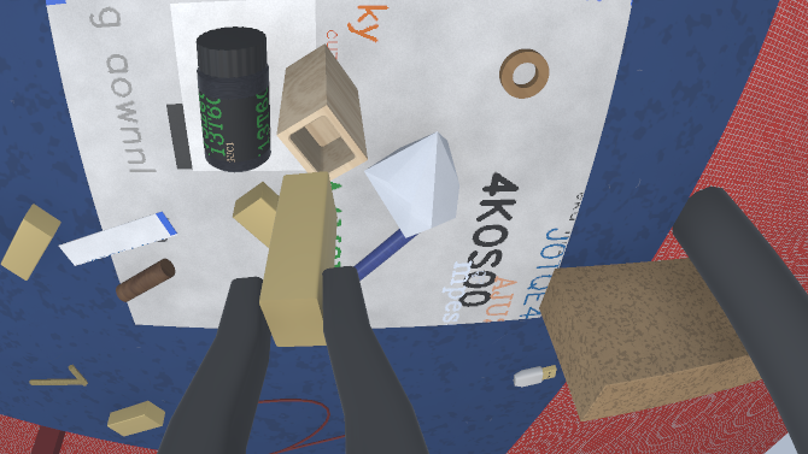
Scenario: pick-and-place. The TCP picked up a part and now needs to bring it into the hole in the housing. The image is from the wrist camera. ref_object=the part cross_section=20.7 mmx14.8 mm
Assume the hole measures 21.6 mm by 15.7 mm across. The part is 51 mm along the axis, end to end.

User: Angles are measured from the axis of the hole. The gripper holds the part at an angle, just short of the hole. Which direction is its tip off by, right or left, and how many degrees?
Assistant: Right, 4 degrees
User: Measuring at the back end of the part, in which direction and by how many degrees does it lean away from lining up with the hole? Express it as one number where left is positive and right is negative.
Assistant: +4°
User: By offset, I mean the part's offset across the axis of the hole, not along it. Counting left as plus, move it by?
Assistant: -4 mm
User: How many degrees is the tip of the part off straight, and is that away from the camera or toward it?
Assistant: 3°, toward the camera
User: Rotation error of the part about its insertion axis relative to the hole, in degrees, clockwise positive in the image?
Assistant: +25
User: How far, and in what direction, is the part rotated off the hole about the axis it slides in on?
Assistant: 25 degrees clockwise
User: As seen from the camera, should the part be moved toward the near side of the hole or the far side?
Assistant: near
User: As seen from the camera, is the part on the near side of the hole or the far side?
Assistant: far
